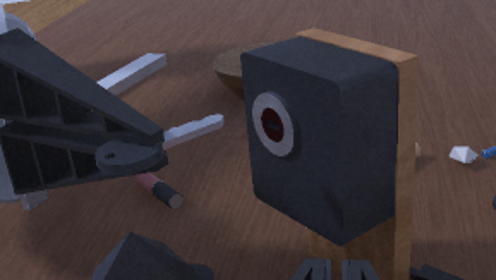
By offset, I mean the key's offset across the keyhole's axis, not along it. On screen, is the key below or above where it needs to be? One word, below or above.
above
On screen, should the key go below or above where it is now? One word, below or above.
below
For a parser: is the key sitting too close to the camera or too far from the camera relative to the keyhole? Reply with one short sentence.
It is too close to the camera.
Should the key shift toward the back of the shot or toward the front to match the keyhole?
Toward the back
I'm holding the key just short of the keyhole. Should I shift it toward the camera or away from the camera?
I should shift it away from the camera.
